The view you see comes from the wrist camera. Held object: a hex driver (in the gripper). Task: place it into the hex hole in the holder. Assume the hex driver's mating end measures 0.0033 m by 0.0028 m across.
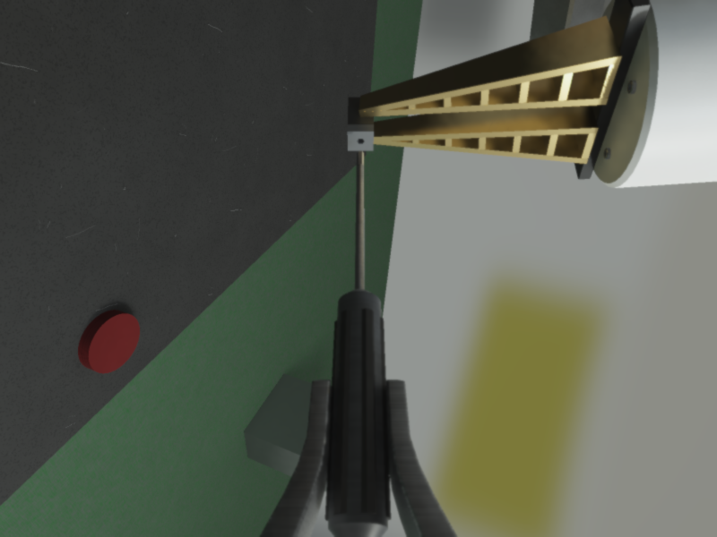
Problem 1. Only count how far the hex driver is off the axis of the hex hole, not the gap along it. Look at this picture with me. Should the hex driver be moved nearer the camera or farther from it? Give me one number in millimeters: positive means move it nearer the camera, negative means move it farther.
-1.6 mm
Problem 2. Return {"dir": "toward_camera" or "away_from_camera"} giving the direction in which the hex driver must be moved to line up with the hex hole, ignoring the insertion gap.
{"dir": "away_from_camera"}
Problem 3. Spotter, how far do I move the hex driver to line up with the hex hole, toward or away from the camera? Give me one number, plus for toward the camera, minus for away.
-1.6 mm
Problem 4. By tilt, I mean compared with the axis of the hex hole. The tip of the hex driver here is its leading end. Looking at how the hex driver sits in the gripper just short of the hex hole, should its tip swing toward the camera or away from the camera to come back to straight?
Its tip should swing 9° toward the camera.
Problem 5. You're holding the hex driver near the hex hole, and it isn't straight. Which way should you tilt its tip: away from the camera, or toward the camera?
toward
